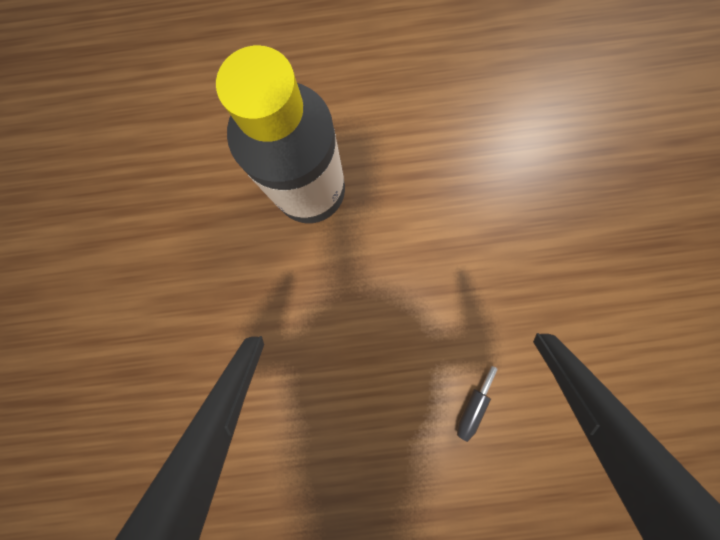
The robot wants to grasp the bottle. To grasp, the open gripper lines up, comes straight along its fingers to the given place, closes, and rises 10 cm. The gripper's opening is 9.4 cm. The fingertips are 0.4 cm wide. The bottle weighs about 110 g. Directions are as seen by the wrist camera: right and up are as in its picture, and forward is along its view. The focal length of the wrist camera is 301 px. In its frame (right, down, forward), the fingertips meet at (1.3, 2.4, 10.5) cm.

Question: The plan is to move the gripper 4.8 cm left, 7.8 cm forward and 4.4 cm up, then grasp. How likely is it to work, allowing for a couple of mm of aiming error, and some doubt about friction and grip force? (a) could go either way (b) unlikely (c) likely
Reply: b
